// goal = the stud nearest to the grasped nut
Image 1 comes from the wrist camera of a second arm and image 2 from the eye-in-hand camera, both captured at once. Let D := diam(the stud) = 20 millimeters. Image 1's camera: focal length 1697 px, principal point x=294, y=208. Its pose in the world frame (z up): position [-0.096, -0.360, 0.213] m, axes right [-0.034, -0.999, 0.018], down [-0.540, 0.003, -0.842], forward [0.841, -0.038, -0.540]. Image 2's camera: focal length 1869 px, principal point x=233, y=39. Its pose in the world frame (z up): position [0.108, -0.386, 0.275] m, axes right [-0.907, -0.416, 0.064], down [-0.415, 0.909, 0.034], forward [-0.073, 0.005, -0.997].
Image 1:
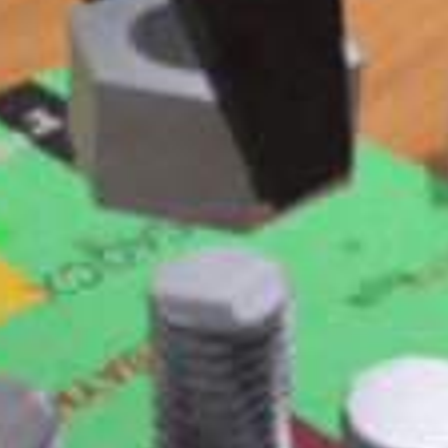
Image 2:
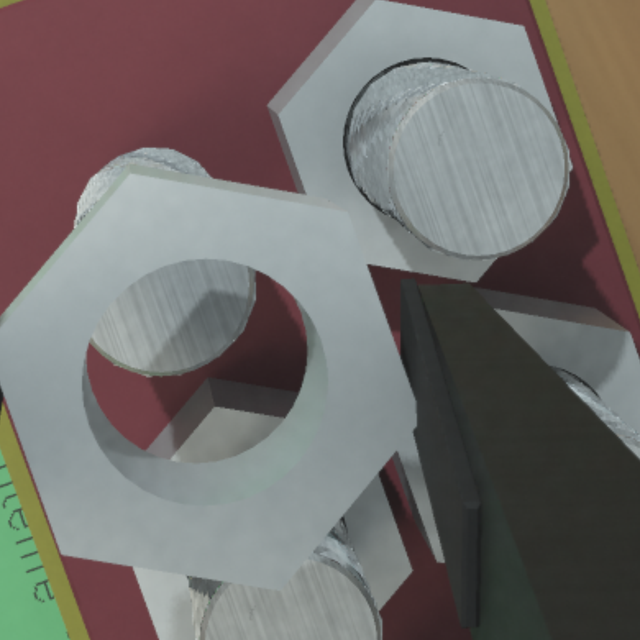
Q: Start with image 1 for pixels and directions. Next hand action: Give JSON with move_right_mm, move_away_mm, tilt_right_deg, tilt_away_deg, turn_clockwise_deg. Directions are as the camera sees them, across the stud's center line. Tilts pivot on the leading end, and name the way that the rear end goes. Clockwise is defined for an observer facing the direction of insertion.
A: {"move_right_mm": 1.3, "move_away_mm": 3.5, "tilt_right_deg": -3, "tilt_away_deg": -1, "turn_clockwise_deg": 0}
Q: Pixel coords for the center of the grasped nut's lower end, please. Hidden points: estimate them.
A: x=207, y=159
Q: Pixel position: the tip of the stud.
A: x=219, y=283
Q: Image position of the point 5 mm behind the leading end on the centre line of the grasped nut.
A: x=209, y=123
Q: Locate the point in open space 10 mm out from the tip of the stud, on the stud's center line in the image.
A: x=218, y=220
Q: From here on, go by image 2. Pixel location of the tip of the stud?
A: x=162, y=285
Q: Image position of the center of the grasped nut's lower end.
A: x=197, y=351
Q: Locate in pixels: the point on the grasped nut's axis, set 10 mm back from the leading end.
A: x=201, y=368
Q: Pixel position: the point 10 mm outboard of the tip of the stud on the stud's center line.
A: x=164, y=302
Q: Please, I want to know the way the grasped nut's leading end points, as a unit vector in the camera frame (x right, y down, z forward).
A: [-0.06, 0.02, 1.00]
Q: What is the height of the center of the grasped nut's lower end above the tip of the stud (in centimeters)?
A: 2.13 cm
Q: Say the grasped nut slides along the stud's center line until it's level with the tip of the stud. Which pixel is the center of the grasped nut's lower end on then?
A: x=187, y=310
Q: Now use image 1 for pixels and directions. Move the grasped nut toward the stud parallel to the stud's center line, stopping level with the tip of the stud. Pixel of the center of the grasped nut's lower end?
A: x=209, y=299
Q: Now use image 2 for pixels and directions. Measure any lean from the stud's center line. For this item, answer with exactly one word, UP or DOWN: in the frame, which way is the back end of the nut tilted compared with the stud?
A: UP
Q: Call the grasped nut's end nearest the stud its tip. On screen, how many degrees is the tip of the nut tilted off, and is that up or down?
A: 3.0°, down
